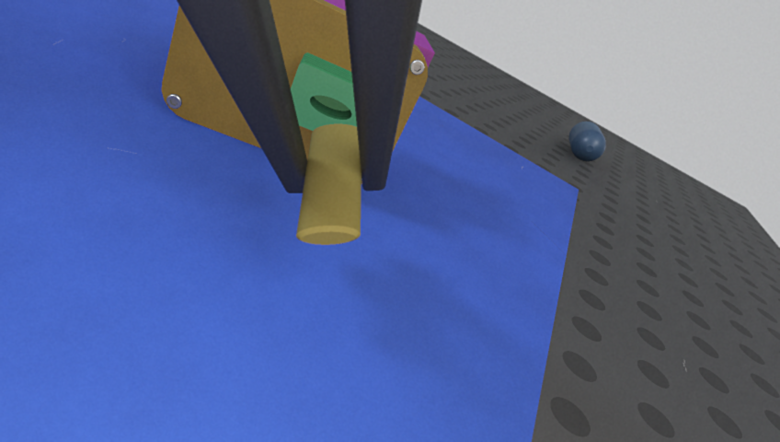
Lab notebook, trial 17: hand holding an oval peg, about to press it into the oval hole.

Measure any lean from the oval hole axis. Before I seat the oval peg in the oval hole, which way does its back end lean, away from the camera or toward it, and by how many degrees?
Away from the camera, by 12 degrees.

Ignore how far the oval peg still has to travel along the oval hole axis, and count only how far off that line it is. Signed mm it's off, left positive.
-2.8 mm

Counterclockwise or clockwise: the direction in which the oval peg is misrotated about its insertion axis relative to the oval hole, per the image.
counterclockwise

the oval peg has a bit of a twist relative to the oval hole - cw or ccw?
ccw

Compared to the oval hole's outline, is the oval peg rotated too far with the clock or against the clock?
against

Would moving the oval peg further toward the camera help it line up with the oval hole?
No
